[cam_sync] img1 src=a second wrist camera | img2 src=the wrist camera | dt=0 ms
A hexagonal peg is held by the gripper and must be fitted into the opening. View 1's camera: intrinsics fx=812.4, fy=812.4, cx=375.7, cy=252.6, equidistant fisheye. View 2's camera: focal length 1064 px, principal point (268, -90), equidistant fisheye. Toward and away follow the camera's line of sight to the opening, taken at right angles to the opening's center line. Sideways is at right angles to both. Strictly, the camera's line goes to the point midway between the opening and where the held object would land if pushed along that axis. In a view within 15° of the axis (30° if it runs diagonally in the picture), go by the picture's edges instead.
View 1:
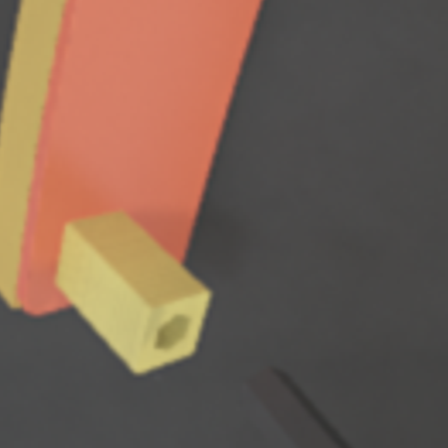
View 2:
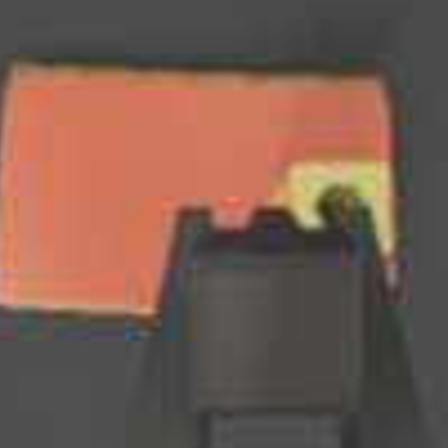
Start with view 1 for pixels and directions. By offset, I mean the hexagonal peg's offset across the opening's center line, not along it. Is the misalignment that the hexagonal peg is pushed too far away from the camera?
No
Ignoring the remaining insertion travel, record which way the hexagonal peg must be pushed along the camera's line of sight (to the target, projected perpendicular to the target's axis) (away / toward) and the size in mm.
Away, 14 mm
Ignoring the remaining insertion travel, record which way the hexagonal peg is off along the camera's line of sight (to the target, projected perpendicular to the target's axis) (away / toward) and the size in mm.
Toward, 14 mm
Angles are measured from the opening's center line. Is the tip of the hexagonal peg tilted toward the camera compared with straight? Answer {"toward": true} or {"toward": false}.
{"toward": false}
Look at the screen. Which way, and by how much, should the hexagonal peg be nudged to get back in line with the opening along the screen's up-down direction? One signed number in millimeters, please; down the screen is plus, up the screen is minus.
+4 mm
